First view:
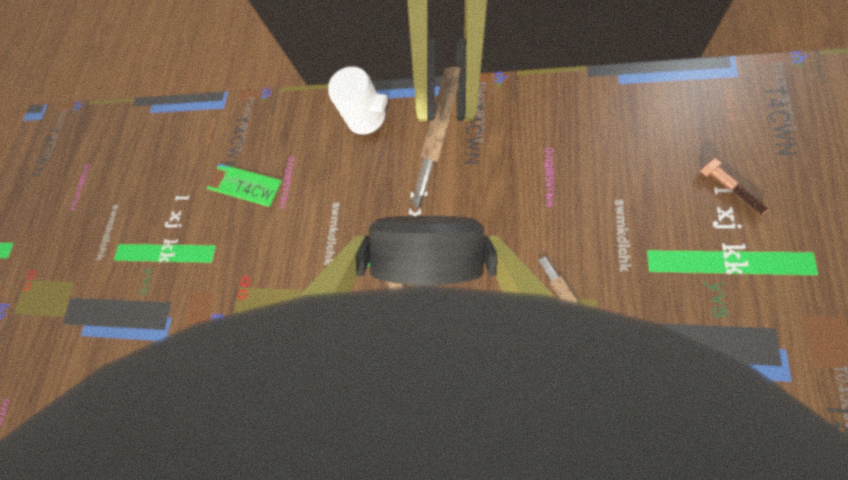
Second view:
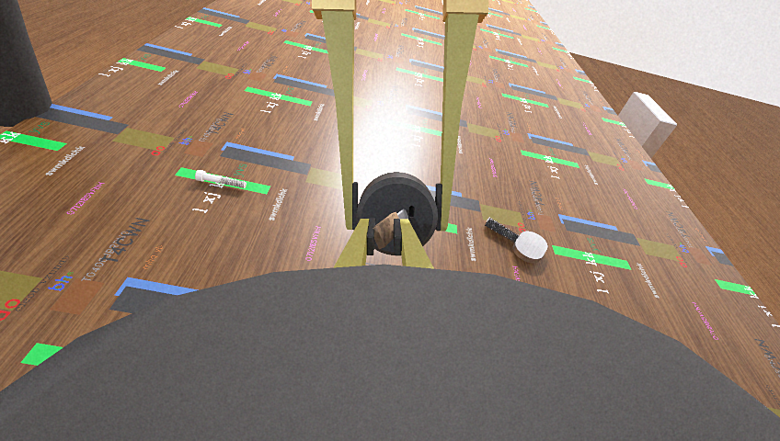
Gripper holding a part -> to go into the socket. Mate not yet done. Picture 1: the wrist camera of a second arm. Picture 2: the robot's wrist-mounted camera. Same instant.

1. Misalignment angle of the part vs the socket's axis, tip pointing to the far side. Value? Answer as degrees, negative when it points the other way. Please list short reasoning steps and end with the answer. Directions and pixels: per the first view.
If it were straight, the part would be seen about 87° from end-on
It's seen about 84° from end-on
Its back end leans 87 - 84 = 3° to the near side, so its tip points to the far side
Final answer: 3
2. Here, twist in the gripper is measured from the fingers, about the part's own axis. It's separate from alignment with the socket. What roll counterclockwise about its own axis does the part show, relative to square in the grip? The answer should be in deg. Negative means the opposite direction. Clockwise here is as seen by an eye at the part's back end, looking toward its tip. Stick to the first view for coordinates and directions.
26
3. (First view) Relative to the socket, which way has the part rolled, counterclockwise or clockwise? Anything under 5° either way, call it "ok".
Counterclockwise
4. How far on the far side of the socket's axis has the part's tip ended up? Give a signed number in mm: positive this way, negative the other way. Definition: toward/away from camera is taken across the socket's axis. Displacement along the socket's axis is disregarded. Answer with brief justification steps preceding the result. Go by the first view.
The first view: tip at x=416, y=205, socket at x=406, y=220
The second view: tip at x=405, y=214, socket at x=411, y=211
Let g be the gap along the axis, d the offset away from the first view's camera, and s the offset to the right in the first view
s ≈ 2.8 mm
In the first view it looks 4.1 mm out along the axis: 1.0 g + 0.09 d = 4.1
In the second view it looks 0.3 mm out along the axis: 0.26 g + 0.94 d - 0.22 s = 0.3
Solving: g = 4.1 mm, d = -0.2 mm
Final answer: -0.2
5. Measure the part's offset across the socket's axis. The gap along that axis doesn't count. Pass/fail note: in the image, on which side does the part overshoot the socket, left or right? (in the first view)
Right
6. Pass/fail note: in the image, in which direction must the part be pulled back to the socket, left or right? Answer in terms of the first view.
Left
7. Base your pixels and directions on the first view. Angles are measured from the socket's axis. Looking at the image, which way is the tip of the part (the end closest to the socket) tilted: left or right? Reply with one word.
left
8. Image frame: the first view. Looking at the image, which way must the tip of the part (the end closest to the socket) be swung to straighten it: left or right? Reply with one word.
right
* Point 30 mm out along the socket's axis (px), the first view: x=405, y=114
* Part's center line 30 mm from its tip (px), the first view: x=444, y=102
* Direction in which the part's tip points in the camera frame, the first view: [-0.27, 0.95, 0.18]
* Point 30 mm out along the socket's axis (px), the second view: x=417, y=233
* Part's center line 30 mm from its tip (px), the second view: x=385, y=231
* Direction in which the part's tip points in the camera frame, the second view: [0.25, -0.21, 0.94]
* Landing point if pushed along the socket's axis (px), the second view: x=404, y=211
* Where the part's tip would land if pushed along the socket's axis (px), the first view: x=416, y=220
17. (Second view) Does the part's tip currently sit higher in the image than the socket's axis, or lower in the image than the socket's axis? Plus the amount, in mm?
Higher, 0.1 mm
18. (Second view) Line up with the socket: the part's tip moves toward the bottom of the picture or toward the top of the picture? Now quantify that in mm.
Down, 0.1 mm
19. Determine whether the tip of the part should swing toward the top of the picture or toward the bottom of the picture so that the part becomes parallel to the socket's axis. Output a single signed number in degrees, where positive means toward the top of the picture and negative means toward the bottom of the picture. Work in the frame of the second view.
3
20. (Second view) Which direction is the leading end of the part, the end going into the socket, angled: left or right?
right
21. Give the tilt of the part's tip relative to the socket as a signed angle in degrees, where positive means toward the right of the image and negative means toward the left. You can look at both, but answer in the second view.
+16°
